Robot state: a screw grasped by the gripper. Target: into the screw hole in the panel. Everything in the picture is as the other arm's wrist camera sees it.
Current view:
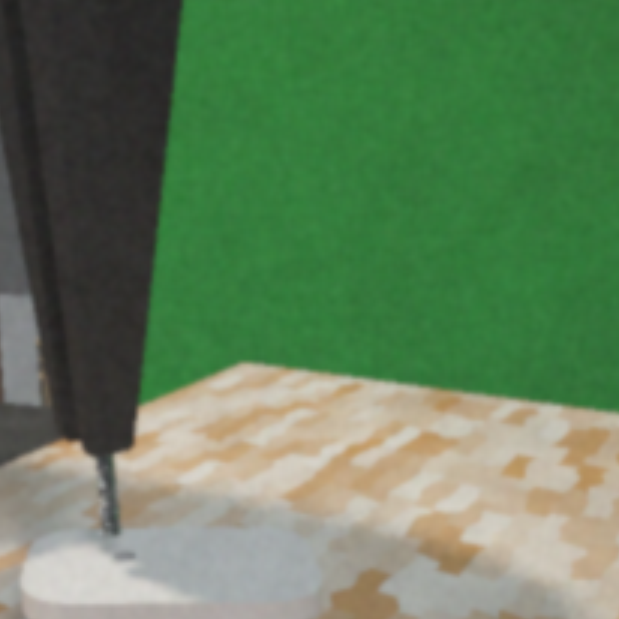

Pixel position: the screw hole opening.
x=125, y=556
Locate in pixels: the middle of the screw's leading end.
x=111, y=534
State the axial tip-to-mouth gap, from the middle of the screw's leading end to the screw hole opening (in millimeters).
6 mm
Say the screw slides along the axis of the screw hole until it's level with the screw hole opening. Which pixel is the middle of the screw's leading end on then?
x=112, y=559
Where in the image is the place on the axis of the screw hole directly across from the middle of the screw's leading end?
x=124, y=531
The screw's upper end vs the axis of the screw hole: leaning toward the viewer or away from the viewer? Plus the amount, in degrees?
away, 2 deg
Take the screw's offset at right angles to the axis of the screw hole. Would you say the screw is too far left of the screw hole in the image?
Yes
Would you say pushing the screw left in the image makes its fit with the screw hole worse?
Yes
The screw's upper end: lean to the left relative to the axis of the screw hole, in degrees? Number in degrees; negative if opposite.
3
